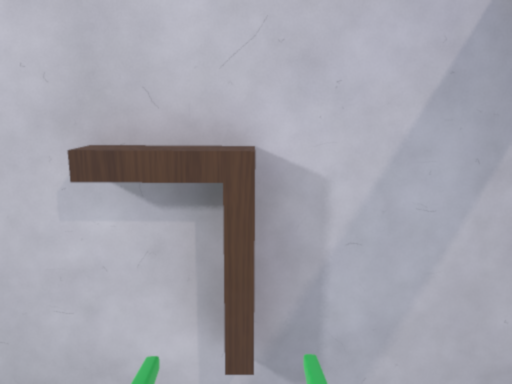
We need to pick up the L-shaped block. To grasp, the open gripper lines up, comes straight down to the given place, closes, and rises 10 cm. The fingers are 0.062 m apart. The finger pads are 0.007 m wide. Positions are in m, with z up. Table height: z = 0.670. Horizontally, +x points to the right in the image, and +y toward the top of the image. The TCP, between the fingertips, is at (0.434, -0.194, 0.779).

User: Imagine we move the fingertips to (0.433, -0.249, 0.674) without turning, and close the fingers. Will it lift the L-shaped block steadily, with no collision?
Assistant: Yes

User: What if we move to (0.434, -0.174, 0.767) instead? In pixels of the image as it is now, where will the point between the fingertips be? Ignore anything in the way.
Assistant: (232, 306)

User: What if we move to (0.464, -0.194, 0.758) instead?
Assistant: (295, 333)
